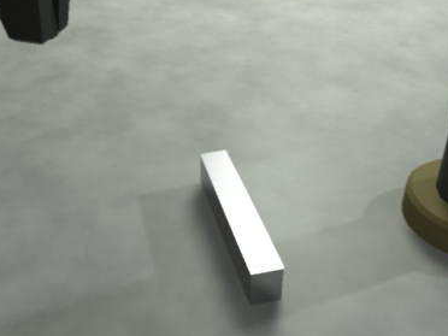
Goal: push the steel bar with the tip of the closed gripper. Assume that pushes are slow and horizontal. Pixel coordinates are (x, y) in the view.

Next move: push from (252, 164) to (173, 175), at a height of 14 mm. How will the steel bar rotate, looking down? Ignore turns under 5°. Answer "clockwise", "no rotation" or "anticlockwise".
anticlockwise
